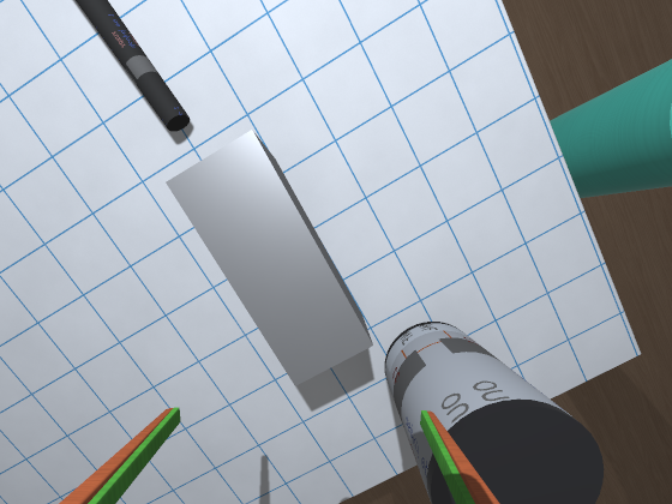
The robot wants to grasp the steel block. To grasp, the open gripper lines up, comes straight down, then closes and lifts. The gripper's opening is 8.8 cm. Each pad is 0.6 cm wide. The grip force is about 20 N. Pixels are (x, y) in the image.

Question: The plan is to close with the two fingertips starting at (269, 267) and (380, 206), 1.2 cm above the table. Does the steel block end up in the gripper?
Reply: No
